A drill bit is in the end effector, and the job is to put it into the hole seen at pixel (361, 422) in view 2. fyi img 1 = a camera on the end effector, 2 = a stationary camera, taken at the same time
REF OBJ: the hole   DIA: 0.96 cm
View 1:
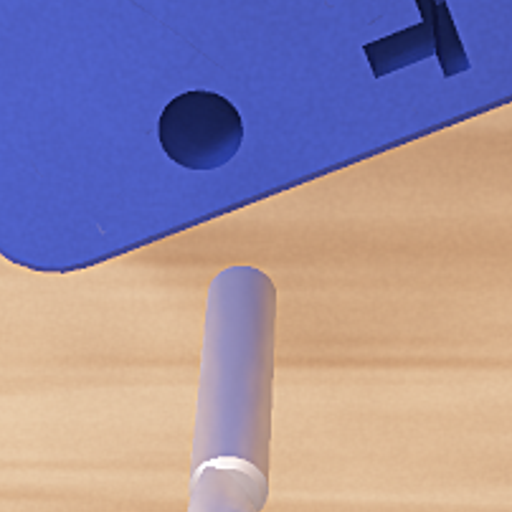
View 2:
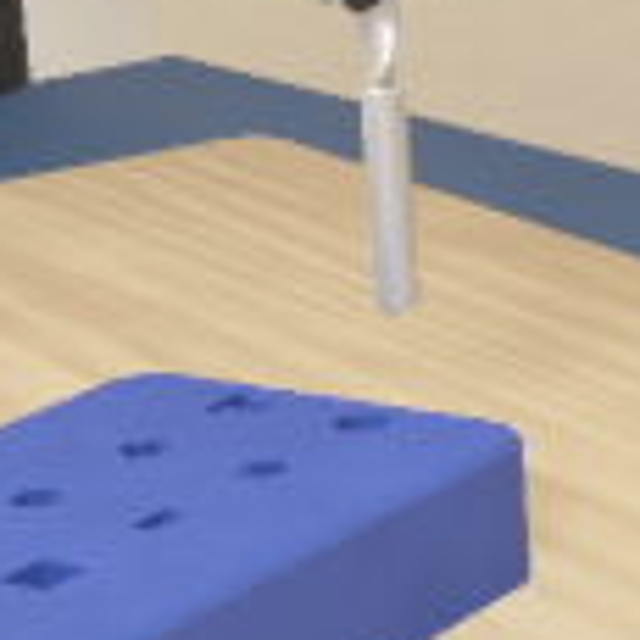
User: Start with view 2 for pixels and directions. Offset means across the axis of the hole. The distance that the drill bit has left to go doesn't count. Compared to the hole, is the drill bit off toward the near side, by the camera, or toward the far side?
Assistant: Toward the far side, 10.0 mm.
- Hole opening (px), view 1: (200, 130)
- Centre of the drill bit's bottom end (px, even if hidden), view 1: (242, 293)
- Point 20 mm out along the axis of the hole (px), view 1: (190, 212)
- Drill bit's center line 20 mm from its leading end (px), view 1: (235, 389)
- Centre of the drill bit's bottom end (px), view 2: (398, 308)
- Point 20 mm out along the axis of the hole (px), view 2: (352, 308)
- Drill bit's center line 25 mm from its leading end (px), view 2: (388, 165)
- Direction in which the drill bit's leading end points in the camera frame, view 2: [0.04, 0.97, 0.23]
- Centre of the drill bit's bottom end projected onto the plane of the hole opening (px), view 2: (405, 400)
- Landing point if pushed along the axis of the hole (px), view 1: (247, 223)
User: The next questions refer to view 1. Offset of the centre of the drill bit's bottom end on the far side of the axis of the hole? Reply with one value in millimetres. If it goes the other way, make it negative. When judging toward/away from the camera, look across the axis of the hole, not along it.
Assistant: 10.9
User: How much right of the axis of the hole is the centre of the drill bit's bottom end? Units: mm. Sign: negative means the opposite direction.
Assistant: 6.3
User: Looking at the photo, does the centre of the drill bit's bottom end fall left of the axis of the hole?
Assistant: No
